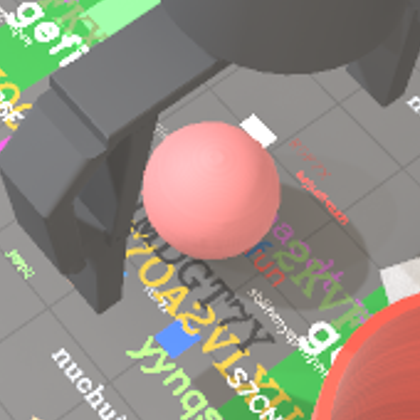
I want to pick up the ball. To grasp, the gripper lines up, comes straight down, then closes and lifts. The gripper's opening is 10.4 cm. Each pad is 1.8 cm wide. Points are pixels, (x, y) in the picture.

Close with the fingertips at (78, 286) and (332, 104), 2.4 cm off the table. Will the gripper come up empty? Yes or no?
No
